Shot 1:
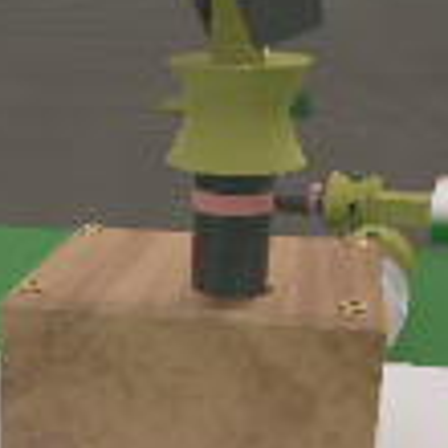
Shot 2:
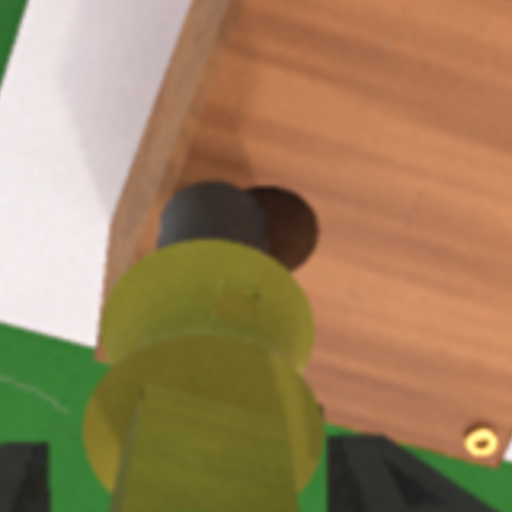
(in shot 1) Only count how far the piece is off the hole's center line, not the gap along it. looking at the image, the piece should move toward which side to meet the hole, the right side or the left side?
the right side

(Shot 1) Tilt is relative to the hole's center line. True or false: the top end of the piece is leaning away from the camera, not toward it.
False

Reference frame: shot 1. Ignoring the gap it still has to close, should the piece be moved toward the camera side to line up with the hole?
No

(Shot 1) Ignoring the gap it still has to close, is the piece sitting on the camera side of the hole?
Yes
